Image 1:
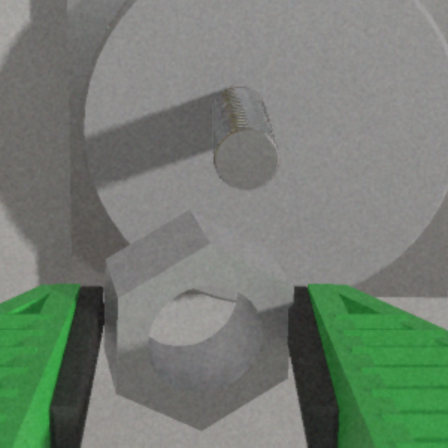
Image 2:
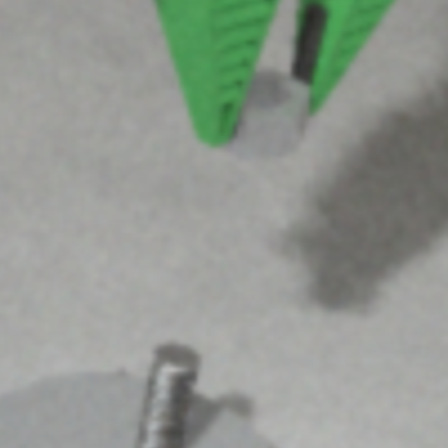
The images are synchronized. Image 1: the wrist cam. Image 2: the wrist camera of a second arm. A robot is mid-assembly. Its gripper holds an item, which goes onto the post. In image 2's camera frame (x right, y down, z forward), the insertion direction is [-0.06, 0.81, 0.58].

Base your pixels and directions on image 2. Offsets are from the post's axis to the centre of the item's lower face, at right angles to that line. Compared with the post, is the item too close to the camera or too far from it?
Too far
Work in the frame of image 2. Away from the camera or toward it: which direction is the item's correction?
Toward the camera.
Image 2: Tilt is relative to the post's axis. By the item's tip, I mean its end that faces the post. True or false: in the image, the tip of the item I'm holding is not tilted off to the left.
True
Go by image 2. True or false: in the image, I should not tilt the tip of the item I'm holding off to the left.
False
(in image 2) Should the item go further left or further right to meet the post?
left
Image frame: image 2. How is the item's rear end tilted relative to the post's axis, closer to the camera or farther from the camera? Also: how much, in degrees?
closer, 10 degrees
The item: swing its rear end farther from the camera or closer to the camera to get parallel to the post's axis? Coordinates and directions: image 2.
farther
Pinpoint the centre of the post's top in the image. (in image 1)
[246, 160]
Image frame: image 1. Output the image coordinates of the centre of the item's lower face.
[185, 297]
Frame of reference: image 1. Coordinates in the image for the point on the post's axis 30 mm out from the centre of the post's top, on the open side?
[260, 242]
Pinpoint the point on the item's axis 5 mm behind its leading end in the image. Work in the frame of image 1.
[197, 321]
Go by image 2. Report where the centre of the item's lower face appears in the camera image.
[257, 135]
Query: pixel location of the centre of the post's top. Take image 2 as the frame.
[177, 355]
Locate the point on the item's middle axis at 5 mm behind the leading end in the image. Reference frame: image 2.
[259, 111]
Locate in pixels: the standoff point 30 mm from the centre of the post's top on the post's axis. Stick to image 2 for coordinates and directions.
[204, 223]
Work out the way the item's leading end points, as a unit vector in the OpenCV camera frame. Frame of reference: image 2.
[0.12, 0.72, 0.68]
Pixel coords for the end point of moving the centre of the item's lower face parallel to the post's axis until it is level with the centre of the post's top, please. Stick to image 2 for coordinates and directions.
[211, 346]
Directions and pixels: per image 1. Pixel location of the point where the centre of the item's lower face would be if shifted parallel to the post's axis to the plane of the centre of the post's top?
[188, 151]
